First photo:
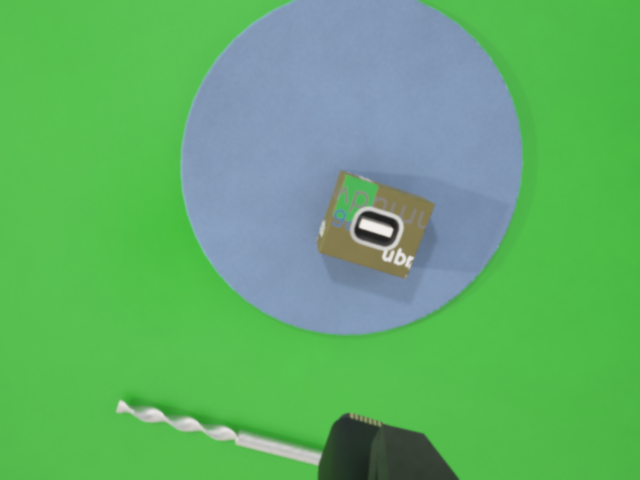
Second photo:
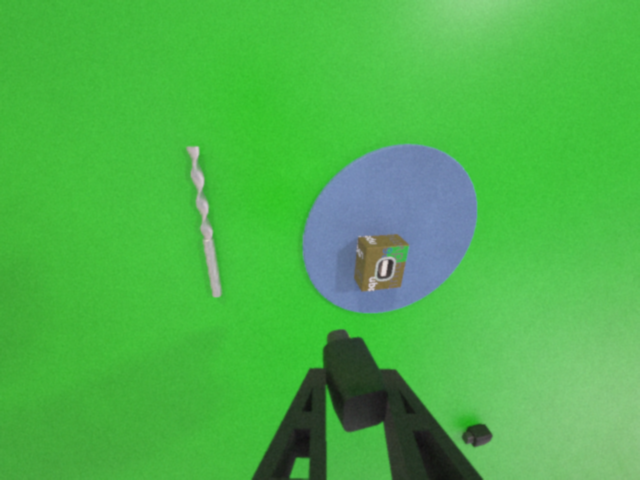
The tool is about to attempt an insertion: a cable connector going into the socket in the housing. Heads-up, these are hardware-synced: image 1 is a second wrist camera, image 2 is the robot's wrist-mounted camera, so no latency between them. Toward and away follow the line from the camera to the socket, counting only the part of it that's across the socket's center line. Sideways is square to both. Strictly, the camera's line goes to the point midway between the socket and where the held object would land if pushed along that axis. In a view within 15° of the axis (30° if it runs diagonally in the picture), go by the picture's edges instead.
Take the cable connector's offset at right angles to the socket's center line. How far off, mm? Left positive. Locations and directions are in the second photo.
29.6 mm
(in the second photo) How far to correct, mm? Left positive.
-29.6 mm
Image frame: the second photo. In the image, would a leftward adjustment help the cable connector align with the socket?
No
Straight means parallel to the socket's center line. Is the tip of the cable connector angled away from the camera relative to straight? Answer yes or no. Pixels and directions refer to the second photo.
yes
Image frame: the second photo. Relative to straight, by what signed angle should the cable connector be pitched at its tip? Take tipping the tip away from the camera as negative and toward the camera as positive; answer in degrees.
+5°
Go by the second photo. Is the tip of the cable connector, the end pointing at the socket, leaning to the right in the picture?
No
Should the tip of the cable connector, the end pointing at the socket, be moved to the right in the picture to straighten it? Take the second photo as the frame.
Yes
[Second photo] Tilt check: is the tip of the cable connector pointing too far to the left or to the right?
left
